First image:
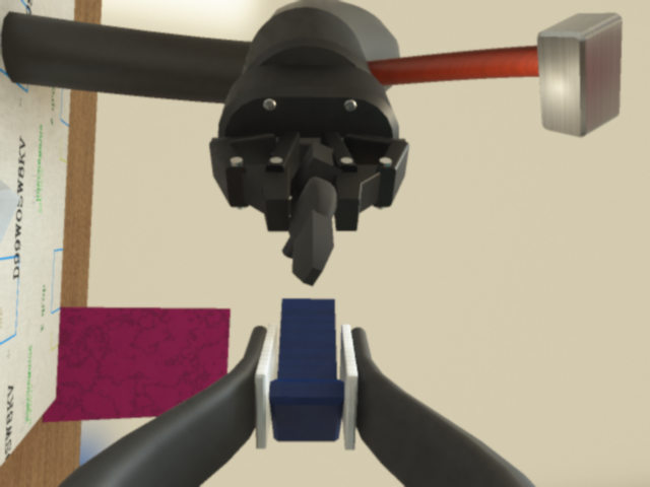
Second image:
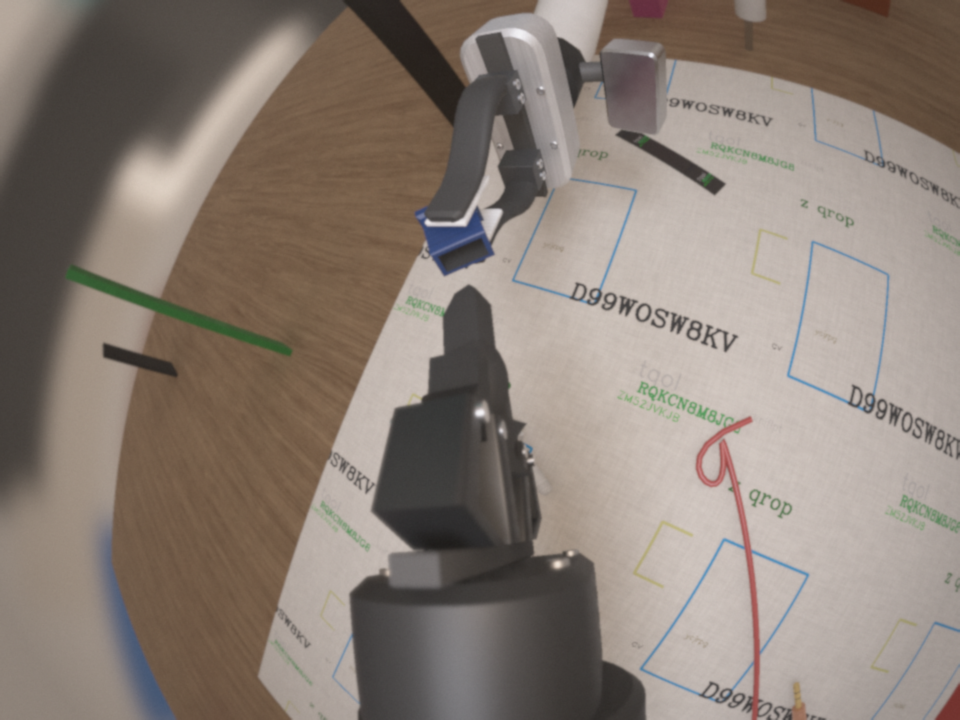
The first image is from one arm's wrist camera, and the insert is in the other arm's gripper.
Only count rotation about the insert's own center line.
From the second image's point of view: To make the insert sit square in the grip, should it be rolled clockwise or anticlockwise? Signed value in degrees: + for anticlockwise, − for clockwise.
-26
